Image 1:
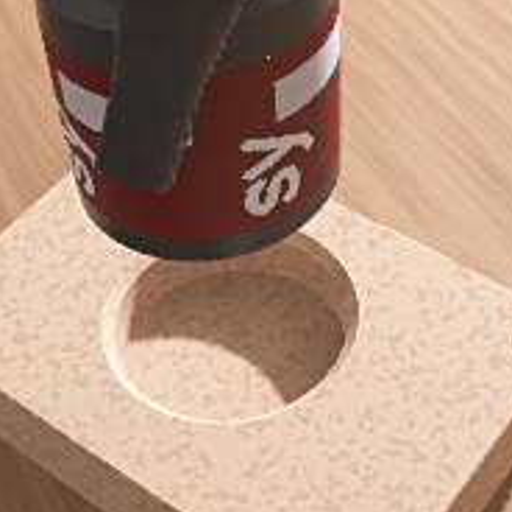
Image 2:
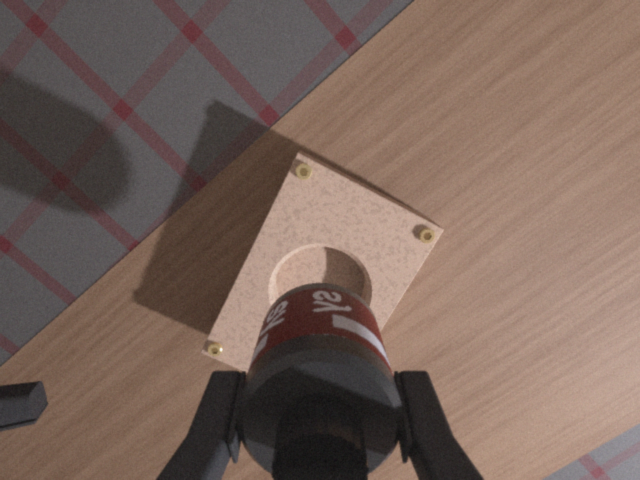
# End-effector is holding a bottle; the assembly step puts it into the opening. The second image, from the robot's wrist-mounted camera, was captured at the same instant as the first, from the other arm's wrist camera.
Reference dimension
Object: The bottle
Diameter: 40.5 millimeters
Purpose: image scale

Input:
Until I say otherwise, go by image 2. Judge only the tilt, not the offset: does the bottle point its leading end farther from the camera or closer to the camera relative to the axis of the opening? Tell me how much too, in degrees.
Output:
0°
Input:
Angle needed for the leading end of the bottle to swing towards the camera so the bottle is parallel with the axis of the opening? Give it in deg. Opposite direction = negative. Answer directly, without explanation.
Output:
0
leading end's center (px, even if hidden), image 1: [209, 170]
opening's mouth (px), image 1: [228, 314]
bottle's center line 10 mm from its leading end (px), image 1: [203, 121]
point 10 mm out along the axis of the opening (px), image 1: [223, 276]
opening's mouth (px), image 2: [320, 293]
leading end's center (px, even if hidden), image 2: [319, 334]
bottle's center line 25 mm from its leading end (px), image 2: [319, 379]
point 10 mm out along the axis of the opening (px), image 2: [320, 303]
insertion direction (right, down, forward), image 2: [0.00, -0.27, 0.96]
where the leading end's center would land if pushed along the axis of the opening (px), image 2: [319, 293]
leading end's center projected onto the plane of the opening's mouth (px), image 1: [229, 315]
